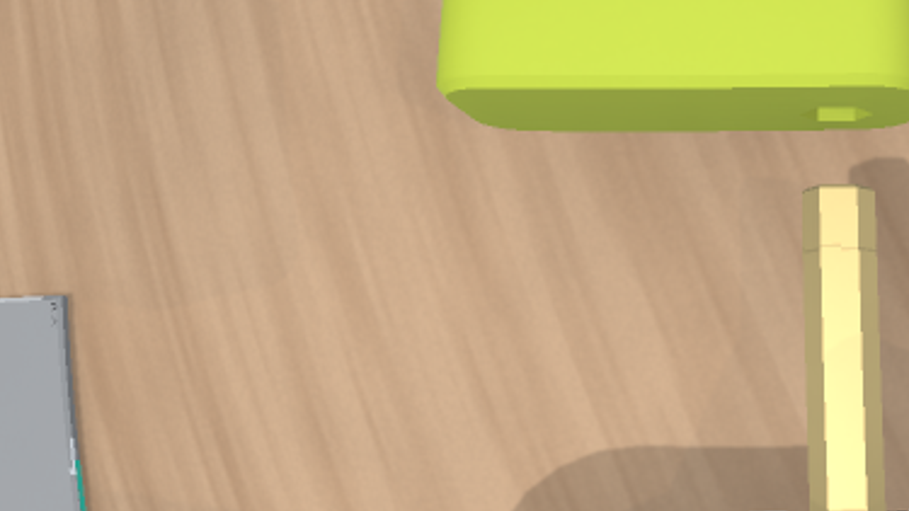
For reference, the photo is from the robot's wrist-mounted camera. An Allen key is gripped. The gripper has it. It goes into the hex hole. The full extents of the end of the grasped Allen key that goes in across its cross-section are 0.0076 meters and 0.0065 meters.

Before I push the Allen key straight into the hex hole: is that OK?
Yes. It's lined up and straight, so push it straight in.
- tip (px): [838, 187]
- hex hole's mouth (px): [836, 114]
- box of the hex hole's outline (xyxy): [800, 107, 871, 121]
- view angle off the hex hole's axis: 78°
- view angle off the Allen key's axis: 82°
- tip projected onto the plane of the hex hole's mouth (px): [836, 114]
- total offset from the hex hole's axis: 0.0 mm
